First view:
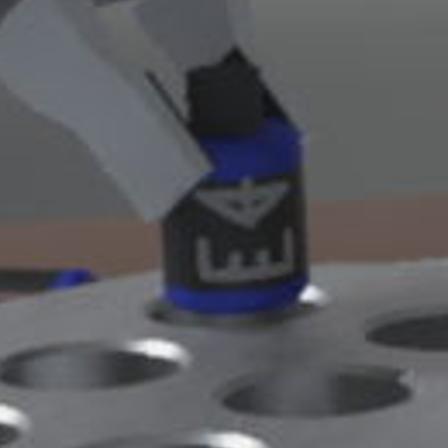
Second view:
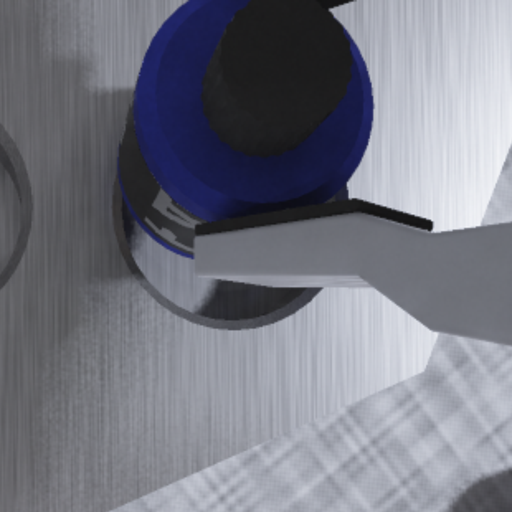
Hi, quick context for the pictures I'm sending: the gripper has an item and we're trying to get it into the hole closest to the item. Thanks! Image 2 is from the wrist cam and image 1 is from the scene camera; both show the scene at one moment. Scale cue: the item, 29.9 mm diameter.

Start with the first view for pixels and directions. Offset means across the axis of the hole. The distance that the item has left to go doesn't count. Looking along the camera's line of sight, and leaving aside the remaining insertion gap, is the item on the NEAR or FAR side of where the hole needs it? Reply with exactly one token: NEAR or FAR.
NEAR
